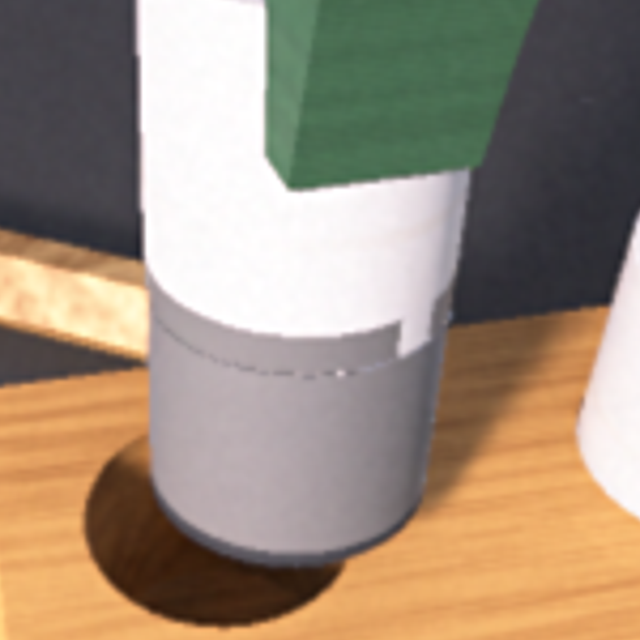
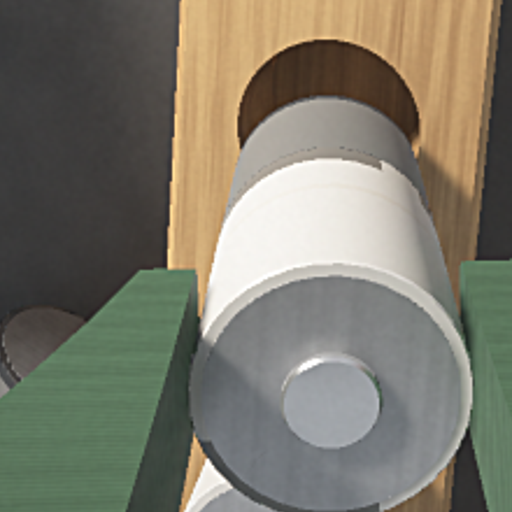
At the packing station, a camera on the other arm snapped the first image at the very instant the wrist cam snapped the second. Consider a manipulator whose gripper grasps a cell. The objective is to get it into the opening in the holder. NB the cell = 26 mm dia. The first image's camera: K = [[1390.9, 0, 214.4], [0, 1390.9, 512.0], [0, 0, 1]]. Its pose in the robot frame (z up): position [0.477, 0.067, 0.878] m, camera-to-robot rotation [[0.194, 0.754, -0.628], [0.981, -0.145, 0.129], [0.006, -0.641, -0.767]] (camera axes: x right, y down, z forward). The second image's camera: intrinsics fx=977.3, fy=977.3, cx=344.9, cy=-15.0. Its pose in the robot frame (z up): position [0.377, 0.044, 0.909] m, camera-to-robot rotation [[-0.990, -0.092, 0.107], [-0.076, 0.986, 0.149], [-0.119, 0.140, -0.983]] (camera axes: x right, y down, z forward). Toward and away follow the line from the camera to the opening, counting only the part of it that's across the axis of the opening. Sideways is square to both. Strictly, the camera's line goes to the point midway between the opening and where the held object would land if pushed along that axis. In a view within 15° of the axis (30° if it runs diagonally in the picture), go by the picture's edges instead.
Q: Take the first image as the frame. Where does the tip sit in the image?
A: (287, 475)
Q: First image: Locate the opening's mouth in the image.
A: (220, 515)
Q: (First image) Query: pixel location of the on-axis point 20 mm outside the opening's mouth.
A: (223, 365)
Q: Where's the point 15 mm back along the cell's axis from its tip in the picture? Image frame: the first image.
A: (295, 344)
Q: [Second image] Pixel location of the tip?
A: (327, 183)
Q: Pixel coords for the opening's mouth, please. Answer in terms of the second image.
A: (327, 130)
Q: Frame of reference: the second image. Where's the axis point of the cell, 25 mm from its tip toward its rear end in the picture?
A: (328, 266)
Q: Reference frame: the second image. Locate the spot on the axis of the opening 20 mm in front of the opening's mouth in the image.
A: (305, 176)
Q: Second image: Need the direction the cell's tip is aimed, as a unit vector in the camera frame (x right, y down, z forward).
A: [-0.03, -0.18, 0.98]
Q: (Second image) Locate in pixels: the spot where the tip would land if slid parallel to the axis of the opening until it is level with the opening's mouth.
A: (330, 175)
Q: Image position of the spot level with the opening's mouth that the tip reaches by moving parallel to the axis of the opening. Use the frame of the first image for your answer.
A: (285, 499)
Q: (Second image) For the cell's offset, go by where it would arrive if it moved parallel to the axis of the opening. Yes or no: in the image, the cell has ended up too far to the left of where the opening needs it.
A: No
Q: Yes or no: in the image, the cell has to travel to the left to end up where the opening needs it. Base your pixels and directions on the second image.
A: Yes
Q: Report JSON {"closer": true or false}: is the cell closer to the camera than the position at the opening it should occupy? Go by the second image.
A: {"closer": false}
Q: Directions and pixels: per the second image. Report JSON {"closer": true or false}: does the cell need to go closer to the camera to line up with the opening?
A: {"closer": true}
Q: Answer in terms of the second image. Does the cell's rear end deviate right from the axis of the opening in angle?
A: Yes
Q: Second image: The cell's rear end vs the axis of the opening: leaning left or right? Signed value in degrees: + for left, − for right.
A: -9
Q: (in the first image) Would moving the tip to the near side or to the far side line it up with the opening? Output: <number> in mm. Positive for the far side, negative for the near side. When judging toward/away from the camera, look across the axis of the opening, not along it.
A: -2
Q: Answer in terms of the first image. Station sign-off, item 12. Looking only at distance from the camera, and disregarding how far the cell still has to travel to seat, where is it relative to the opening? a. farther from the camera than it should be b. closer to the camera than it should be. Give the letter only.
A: a
